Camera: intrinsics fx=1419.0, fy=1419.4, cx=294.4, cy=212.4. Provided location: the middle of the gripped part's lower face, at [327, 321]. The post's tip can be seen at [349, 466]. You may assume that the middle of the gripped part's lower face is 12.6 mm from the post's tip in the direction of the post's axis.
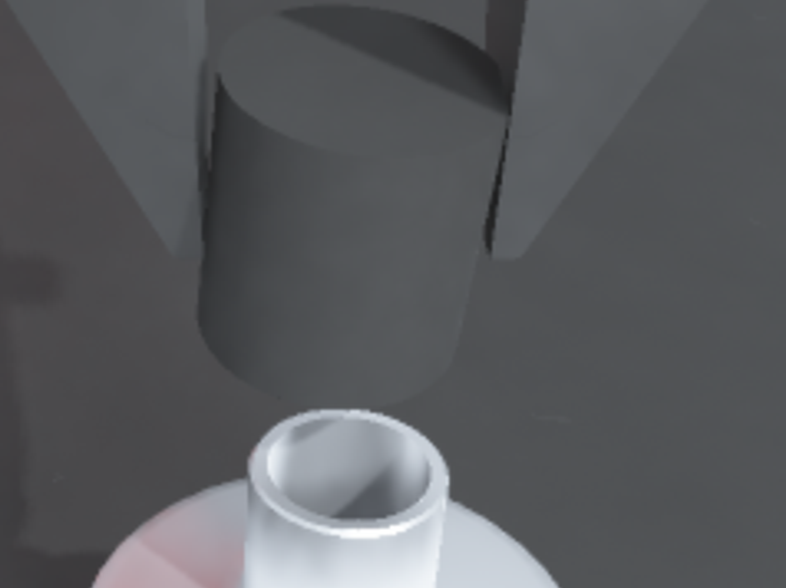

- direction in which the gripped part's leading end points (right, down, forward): [-0.11, 0.81, 0.58]
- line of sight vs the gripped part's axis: 50.3°
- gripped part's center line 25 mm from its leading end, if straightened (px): [348, 59]
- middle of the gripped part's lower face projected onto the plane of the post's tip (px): [318, 434]
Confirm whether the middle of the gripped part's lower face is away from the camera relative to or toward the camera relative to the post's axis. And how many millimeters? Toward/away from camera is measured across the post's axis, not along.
away, 4.2 mm
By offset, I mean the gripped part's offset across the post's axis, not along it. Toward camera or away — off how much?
4.2 mm away from the camera.
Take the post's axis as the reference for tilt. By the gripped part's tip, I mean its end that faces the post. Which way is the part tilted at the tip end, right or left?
Left
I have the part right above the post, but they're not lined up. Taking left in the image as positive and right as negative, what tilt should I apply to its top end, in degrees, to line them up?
3.4°
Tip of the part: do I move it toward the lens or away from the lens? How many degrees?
Toward the lens, 7.3°
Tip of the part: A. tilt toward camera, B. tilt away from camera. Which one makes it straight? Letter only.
A
